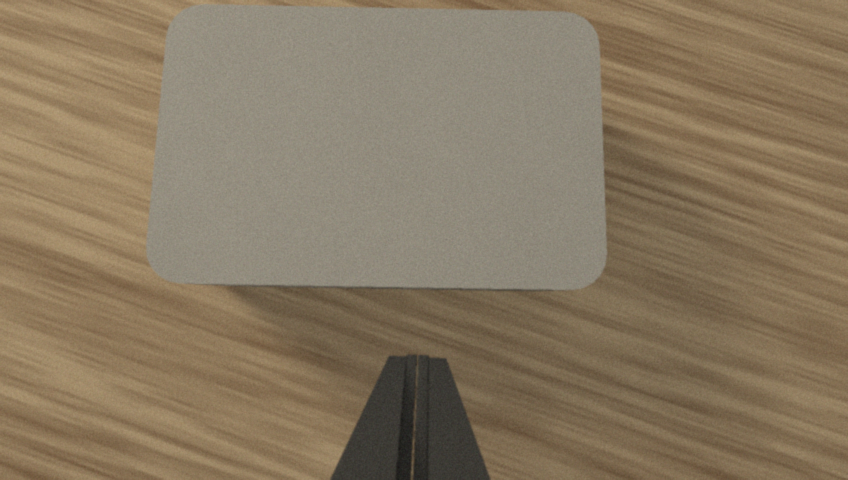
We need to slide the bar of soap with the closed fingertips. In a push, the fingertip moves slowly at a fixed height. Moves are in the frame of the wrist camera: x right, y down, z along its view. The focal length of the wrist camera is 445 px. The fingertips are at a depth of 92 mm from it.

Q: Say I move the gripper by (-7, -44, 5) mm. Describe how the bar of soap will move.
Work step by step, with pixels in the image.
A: The push goes from (416, 373) to (383, 165).
In the image, it goes mostly up.
The center of mass is at (385, 161). Projected to the push's height, it's at (382, 150).
The push's line passes through the center of mass.
Pushing up, through the center of mass, slides it with almost no turn.
Answer: It slides along with almost no turn.

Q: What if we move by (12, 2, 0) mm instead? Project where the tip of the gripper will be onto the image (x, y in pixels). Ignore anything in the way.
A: (477, 380)
